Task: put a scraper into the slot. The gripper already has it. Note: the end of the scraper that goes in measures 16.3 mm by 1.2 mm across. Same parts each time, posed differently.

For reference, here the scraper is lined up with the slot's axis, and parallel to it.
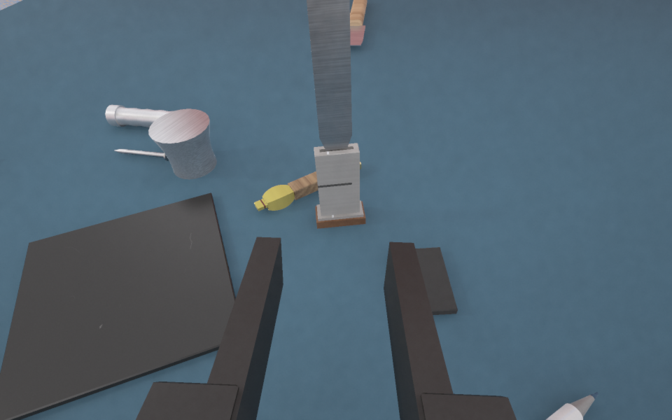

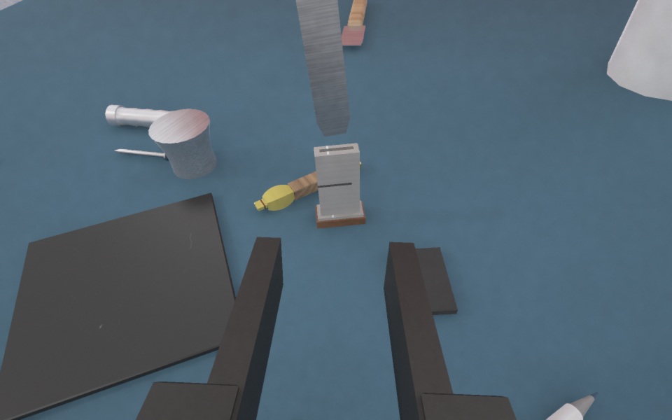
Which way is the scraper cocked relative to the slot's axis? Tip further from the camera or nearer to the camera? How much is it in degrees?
5 degrees nearer
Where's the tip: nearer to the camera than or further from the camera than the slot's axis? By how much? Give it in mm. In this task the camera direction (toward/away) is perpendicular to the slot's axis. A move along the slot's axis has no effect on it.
2 mm further
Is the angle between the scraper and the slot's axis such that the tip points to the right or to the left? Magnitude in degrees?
4 degrees right
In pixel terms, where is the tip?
[335, 134]
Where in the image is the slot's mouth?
[336, 149]
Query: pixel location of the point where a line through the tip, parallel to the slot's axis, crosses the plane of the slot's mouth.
[336, 147]
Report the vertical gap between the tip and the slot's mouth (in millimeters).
8

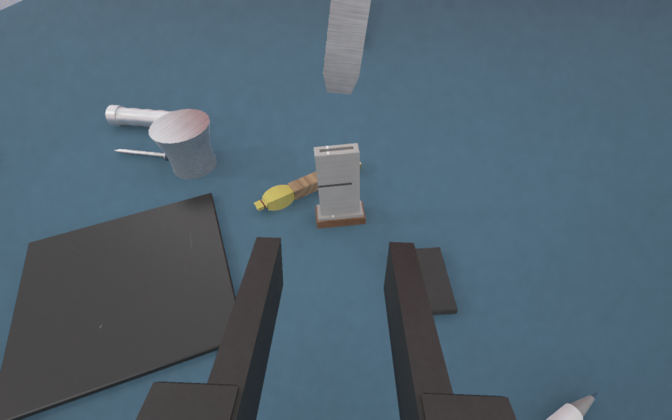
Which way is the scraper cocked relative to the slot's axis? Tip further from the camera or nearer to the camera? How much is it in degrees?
13 degrees nearer
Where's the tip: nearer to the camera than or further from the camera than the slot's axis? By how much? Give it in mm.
4 mm further
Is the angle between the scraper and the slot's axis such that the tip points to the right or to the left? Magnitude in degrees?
10 degrees left
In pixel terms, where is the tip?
[338, 93]
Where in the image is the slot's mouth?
[336, 149]
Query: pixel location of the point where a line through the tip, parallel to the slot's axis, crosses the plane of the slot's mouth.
[340, 144]
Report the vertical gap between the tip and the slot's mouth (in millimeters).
29

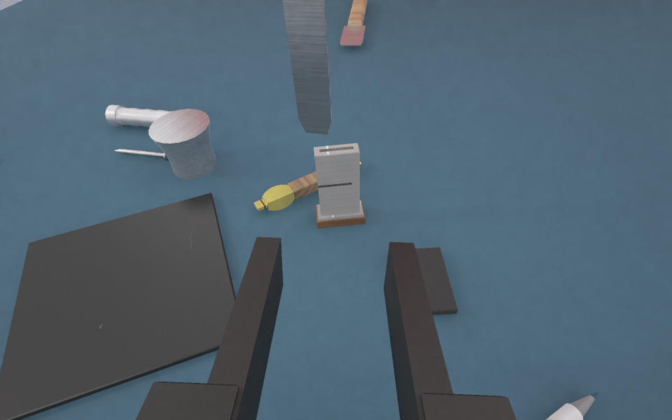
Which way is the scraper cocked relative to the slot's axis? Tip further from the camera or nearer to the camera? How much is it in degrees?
0 degrees
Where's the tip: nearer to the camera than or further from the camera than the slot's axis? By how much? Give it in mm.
0 mm
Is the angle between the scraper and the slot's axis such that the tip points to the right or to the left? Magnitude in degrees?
0 degrees
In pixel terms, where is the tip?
[316, 133]
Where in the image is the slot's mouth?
[336, 149]
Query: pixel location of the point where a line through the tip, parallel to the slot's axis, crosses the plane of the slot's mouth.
[318, 150]
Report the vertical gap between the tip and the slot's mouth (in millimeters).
11

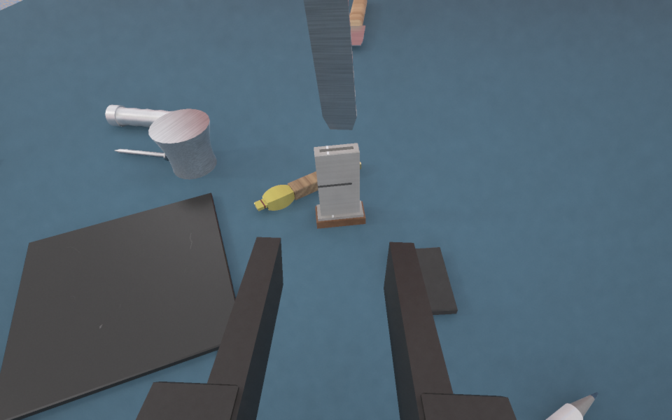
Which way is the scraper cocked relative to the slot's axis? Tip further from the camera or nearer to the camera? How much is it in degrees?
7 degrees further
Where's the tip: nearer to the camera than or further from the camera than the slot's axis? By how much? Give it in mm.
0 mm
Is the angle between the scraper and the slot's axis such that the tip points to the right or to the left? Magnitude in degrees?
3 degrees right
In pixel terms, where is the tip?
[341, 129]
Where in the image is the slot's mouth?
[336, 149]
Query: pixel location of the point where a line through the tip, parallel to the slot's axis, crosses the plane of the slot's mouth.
[342, 148]
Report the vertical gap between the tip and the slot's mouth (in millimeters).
12
